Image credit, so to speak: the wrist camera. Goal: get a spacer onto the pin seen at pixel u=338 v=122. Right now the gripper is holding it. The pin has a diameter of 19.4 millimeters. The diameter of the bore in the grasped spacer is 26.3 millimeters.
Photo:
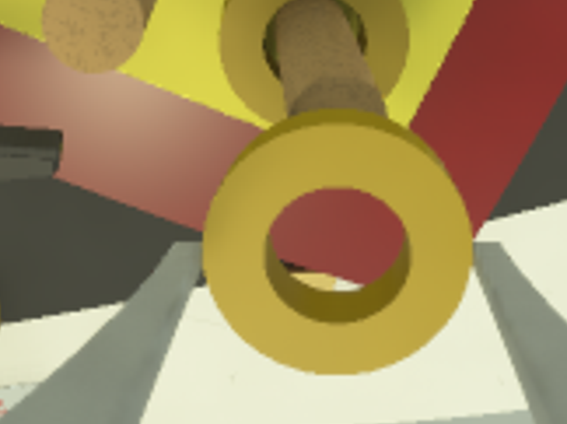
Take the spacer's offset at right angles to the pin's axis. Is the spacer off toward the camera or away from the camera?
away from the camera
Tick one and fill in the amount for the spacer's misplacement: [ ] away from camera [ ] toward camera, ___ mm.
Away from camera, 18 mm
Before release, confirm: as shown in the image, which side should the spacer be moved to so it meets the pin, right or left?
Right
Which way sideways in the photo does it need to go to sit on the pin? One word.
right
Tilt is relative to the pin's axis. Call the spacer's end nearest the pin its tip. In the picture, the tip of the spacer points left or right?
right
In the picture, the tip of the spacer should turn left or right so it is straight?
left
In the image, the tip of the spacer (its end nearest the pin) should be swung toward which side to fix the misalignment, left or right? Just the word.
left
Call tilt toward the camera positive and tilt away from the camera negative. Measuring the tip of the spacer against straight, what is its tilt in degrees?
-13°
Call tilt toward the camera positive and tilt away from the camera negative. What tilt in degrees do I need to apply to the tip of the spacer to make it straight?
+13°
